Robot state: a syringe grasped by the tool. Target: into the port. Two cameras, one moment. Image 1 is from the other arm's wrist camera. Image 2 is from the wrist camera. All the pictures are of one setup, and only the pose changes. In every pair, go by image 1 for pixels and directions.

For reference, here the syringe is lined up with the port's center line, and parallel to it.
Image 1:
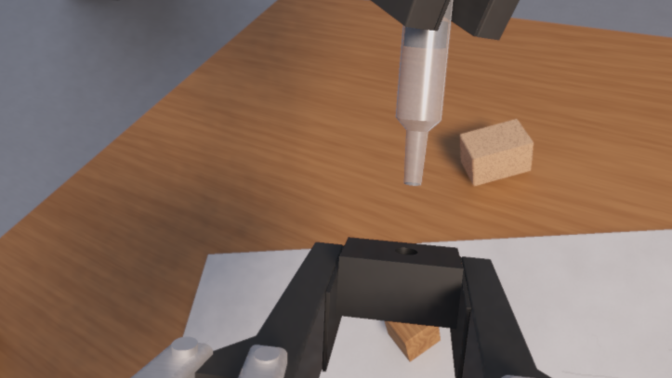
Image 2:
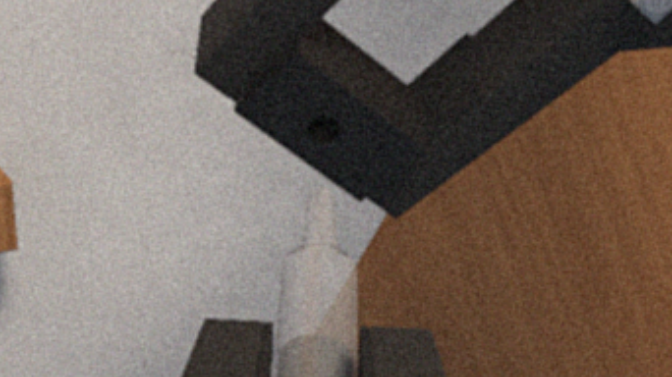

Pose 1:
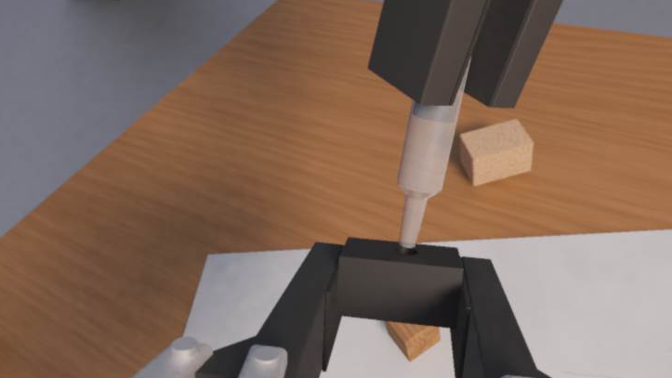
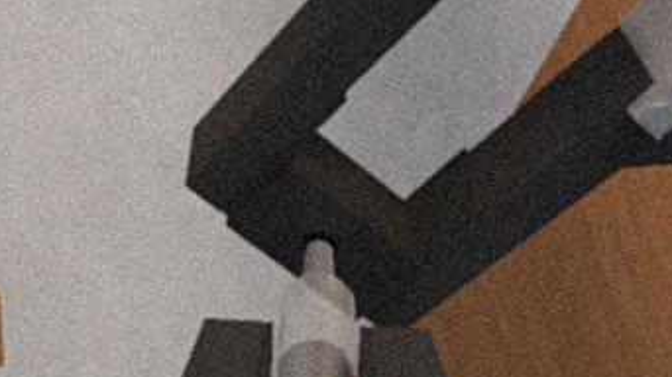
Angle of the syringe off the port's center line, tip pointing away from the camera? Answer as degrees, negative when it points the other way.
6.9
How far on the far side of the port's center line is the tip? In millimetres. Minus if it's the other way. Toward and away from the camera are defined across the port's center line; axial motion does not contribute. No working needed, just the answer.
-0.2

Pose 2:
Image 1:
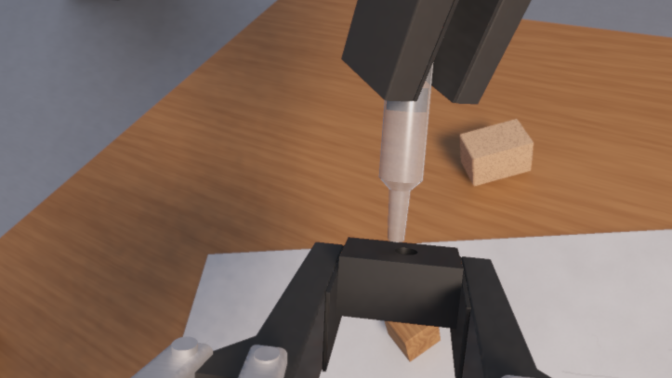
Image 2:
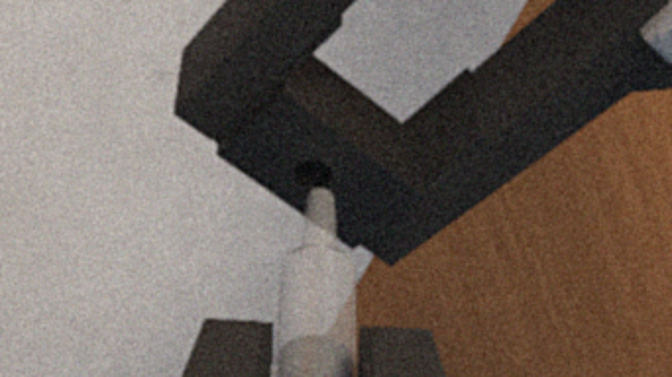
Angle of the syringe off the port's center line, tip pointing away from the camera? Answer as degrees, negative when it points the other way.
0.0
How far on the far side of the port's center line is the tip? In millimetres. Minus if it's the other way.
1.5

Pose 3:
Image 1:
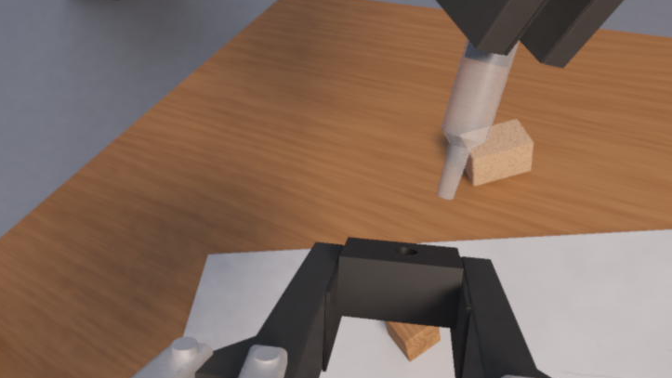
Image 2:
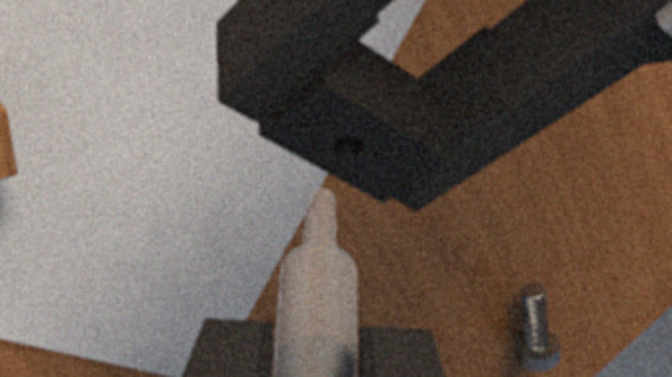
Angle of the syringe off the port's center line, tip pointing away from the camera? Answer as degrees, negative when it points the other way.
6.3
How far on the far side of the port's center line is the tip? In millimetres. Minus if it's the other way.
-0.9

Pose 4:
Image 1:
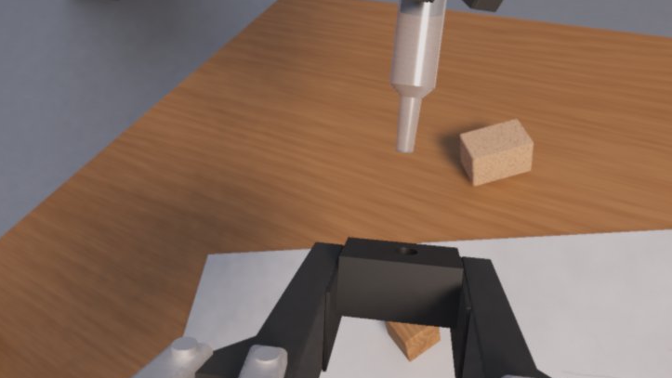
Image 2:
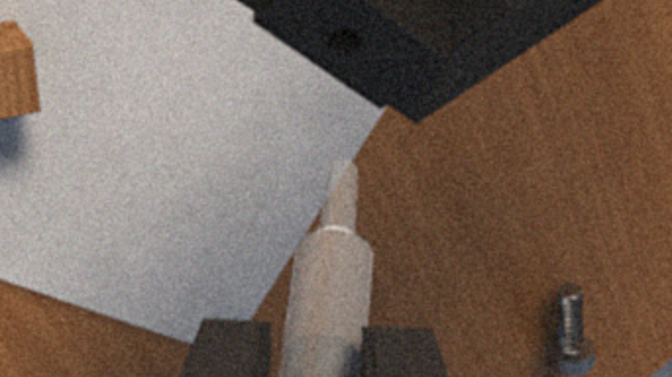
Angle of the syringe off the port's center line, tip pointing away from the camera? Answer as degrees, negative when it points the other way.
-0.9
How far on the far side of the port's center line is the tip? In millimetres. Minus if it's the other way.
1.4

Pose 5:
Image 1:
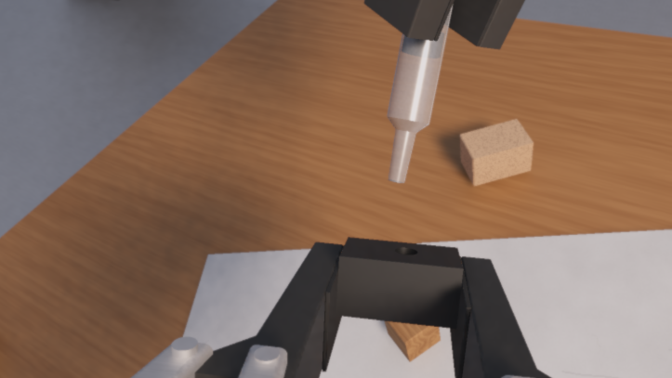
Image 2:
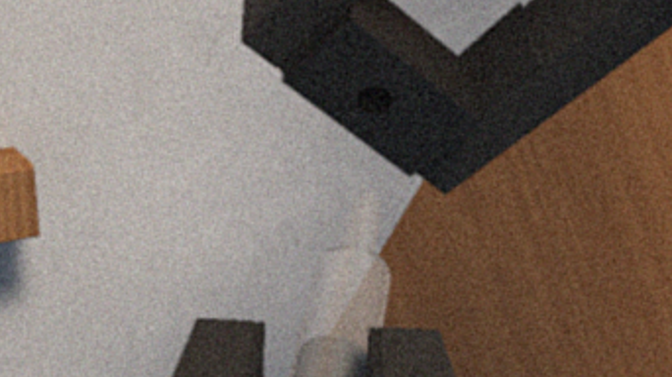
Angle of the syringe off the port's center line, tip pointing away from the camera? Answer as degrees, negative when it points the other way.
-5.1
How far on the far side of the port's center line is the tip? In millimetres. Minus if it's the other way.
6.7
